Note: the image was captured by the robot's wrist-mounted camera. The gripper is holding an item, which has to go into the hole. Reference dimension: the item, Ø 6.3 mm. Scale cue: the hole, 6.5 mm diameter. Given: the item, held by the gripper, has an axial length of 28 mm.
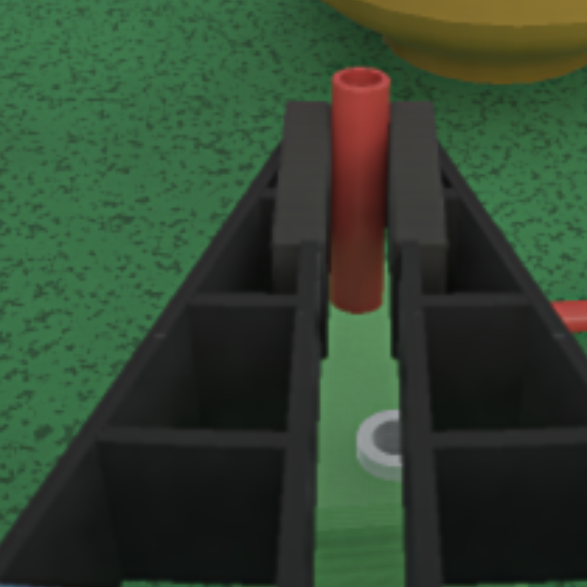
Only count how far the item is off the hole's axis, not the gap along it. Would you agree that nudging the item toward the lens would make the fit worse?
No
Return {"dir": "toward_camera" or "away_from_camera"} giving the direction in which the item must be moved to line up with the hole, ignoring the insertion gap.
{"dir": "toward_camera"}
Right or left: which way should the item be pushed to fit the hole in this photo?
It should be pushed to the right.
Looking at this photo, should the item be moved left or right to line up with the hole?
It should be moved right.
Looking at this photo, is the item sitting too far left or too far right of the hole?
It's sitting too far left.
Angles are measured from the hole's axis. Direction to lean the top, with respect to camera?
Toward the camera.
